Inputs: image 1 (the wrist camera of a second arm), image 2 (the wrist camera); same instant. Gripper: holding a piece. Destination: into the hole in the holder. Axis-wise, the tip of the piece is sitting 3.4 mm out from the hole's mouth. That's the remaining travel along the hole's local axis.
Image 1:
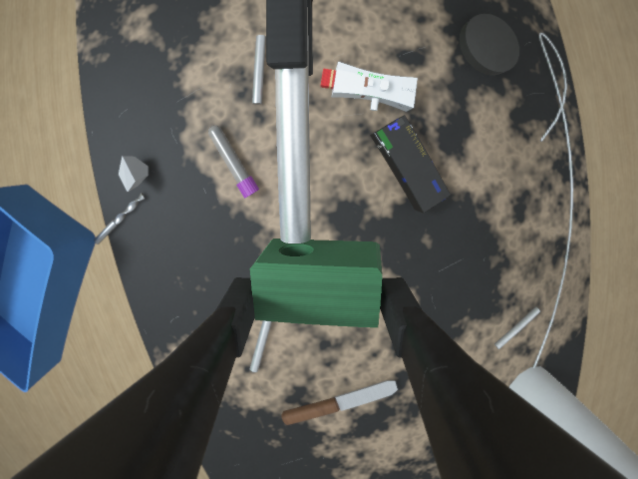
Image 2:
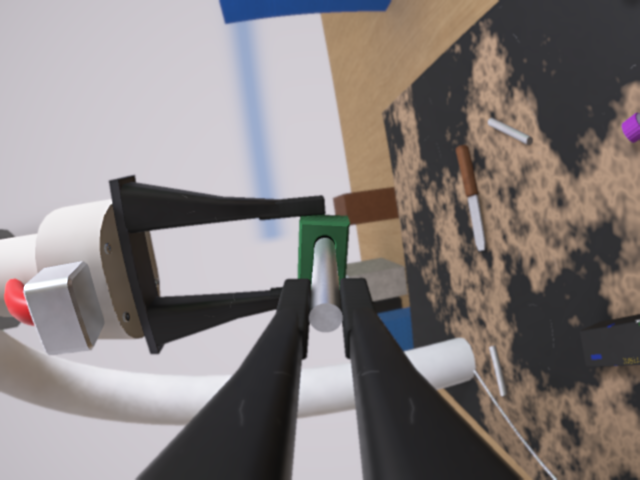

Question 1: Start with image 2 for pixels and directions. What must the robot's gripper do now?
It's lined up and straight, so guide it straight in.
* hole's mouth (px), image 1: (296, 249)
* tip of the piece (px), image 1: (295, 238)
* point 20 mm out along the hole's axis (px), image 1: (294, 179)
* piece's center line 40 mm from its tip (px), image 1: (292, 92)
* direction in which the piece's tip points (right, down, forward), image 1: [0.01, 0.94, 0.34]
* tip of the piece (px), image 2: (324, 247)
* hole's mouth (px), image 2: (324, 245)
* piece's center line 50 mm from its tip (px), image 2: (325, 297)
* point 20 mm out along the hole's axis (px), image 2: (325, 260)
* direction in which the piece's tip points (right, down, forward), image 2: [0.01, -0.26, 0.96]
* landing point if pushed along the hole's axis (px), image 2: (324, 245)
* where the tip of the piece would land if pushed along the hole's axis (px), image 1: (296, 249)
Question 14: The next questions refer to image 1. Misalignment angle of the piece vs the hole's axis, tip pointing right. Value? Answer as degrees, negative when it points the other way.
0
